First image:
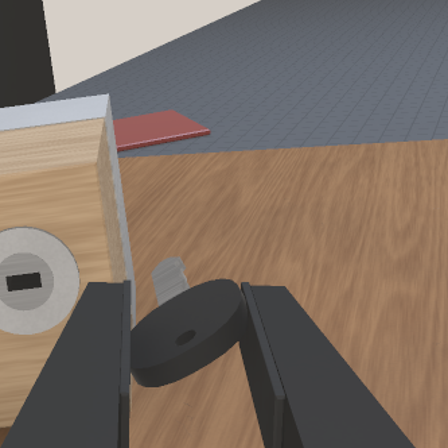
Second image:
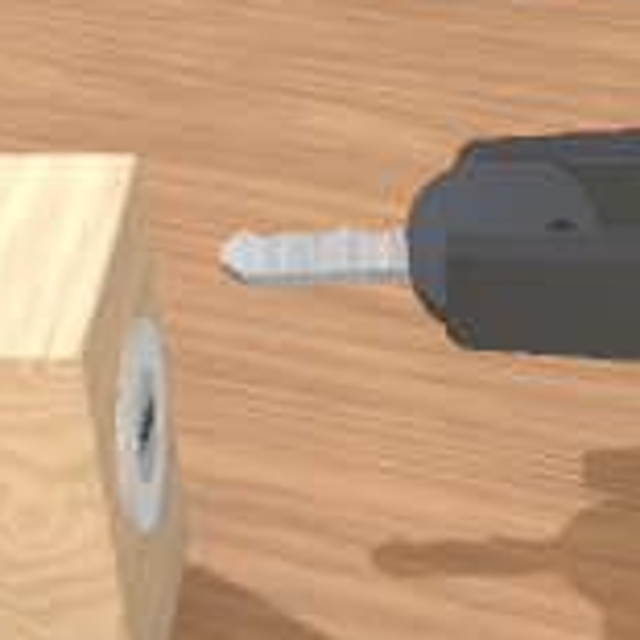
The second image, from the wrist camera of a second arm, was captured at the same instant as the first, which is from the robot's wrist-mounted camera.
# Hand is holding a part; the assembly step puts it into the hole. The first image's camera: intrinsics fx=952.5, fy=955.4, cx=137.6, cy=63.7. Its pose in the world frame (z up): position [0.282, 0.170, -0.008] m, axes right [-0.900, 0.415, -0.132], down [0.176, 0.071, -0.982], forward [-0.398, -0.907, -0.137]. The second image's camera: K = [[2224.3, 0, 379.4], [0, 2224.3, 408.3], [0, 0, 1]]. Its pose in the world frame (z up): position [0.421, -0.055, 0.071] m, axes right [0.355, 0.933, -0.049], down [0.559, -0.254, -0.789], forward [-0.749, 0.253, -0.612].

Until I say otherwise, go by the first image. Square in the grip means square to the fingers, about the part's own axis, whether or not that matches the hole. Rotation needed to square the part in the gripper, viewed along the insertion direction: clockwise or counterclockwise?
Clockwise

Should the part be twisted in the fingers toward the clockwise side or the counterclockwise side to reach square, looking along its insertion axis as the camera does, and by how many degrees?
the clockwise side, 31.1 degrees

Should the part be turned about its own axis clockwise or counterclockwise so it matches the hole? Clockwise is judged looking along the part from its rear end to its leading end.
Clockwise

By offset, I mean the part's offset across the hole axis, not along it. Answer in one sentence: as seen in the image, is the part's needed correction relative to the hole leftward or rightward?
Its needed correction is leftward.

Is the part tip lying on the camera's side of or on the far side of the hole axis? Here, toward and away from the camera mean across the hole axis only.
Camera's side

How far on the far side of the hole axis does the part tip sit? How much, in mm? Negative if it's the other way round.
-8.7

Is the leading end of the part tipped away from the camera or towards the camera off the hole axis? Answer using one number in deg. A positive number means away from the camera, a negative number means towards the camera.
+1.5
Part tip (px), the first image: (167, 265)
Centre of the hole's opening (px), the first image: (23, 281)
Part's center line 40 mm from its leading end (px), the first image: (190, 346)
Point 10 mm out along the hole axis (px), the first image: (18, 300)
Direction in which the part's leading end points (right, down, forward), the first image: [-0.07, -0.12, 0.99]
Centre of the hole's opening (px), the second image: (146, 425)
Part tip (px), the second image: (221, 259)
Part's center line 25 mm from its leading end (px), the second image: (431, 249)
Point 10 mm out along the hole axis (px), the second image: (238, 425)
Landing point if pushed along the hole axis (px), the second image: (183, 259)
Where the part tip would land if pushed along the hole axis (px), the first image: (166, 258)
